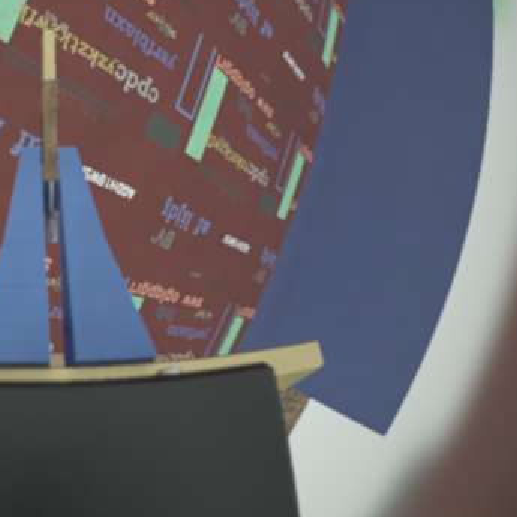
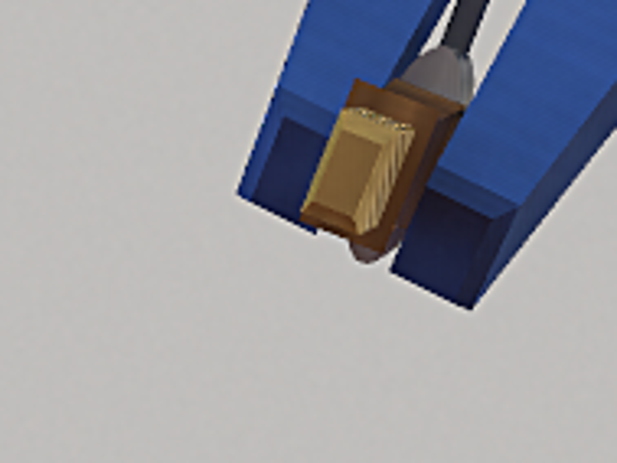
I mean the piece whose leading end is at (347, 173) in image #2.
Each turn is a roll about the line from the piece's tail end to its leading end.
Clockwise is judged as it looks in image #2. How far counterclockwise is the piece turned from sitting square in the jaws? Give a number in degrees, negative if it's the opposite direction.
5
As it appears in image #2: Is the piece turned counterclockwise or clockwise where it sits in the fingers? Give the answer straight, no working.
counterclockwise
